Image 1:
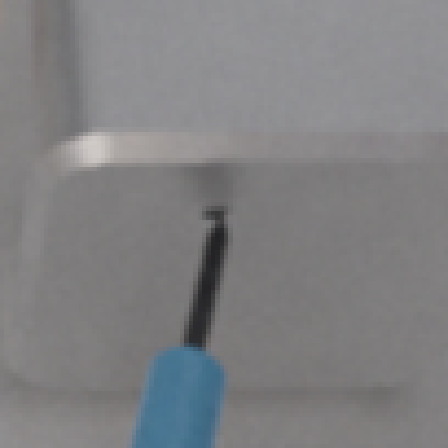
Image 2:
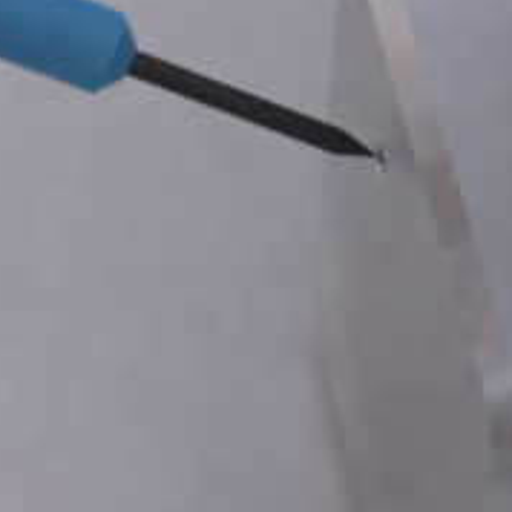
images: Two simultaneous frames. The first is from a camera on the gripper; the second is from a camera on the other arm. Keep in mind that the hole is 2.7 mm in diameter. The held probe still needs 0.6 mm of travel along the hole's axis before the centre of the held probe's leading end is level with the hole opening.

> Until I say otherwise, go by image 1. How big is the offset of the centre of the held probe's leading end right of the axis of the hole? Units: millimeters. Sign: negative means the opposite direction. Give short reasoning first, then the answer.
Tip at x=222, y=216, hole at x=216, y=216
Gap along the axis ≈ 0.6 mm
Pushed straight in, it lands at x=222, y=211
Its miss has a component of 6.5 px right
Scale that way ≈ 10.33 px/mm
Offset = 6.5 / 10.33 = 0.6 mm
Answer: +0.6
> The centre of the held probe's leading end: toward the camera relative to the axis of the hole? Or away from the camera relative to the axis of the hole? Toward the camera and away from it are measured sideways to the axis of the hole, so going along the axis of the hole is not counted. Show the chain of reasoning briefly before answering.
Image 1: tip at x=222, y=216, hole at x=216, y=216
Image 2: tip at x=374, y=155, hole at x=379, y=158
Let g be the gap along the axis, d the offset away from image 1's camera, and s the offset to the right in image 1
s ≈ 0.6 mm
In image 1 it looks 0.1 mm out along the axis: 0.89 g + 0.46 d = 0.1
In image 2 it looks -0.3 mm across the axis (down is positive): 0.77 d + 0.64 s = -0.3
Solving: g = 0.6 mm, d = -0.9 mm
Answer: toward
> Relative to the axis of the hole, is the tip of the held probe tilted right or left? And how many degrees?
12° right
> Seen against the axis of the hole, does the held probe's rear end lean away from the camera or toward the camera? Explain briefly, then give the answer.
If it were straight, the held probe would be seen about 63° from end-on
It's seen about 38° from end-on
Its rear end leans 63 - 38 = 25° toward the camera, so its tip points away from the camera
Answer: toward
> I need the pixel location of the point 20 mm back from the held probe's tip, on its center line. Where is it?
x=192, y=353
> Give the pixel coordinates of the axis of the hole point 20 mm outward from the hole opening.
x=239, y=407
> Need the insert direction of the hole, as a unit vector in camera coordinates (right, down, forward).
[-0.01, -0.87, 0.49]
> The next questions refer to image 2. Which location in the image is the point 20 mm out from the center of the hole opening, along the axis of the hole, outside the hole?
x=132, y=190
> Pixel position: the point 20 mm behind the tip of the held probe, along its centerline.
x=142, y=66
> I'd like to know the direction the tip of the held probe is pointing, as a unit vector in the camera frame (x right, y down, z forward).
[0.92, 0.34, 0.19]
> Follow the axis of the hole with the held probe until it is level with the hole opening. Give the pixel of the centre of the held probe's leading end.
x=381, y=154
